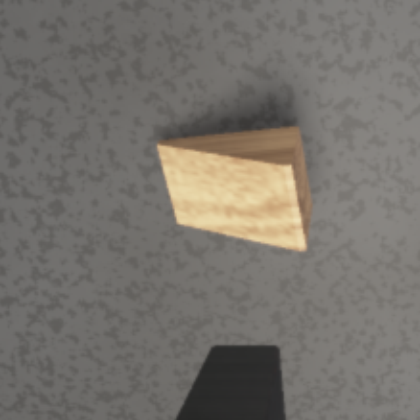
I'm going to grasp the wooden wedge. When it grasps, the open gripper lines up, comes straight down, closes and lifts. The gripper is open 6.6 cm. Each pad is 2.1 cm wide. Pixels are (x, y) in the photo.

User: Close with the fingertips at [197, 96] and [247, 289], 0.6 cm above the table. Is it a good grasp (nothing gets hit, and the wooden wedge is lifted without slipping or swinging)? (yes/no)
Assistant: yes
